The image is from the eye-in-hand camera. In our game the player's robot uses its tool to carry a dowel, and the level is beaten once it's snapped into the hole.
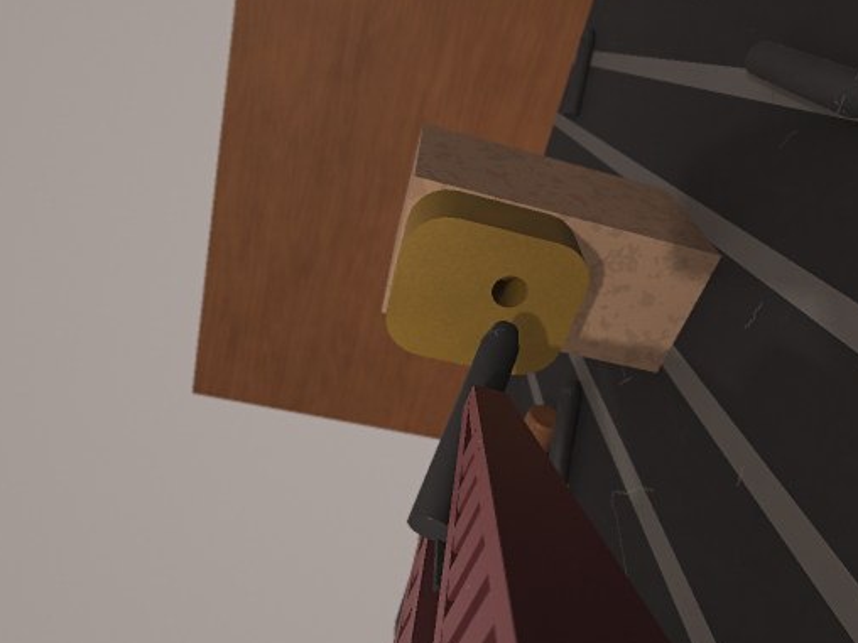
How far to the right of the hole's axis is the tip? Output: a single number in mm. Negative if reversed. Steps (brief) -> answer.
Tip at (506, 330), hole at (510, 292)
Gap along the axis ≈ 11.8 mm
Pushed straight in, it lands at (502, 299)
Its miss has a component of 8.8 px to the left
Scale that way ≈ 4.62 px/mm
Offset = 8.8 / 4.62 = 1.9 mm
So: -1.9

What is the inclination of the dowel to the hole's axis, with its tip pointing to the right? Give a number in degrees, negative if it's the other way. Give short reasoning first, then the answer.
Tip at (506, 330)
30 mm back along its center line: (458, 454)
If it were straight, that would be at (519, 436)
The difference has a component of 64.5 px to the left
At about 6.13 px/mm, that's 64.5 / 6.13 = 10.5 mm
Its back end leans asin(10.5 / 30) = 20° that way, so its tip points to the right
So: 20

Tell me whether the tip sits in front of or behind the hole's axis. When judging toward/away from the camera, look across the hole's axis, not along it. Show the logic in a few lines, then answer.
Tip at (506, 330), hole at (510, 292)
Gap along the axis ≈ 11.8 mm
Pushed straight in, it lands at (502, 299)
Its miss has a component of 6.4 px away from the viewer
Scale that way ≈ 3.94 px/mm
Offset = 6.4 / 3.94 = 1.6 mm
So: Behind

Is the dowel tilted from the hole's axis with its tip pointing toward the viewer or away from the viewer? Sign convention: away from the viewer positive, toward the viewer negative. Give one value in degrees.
-9

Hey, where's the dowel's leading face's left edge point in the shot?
(493, 328)

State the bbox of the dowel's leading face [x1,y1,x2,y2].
[493, 320, 518, 339]

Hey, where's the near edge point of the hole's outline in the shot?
(507, 276)
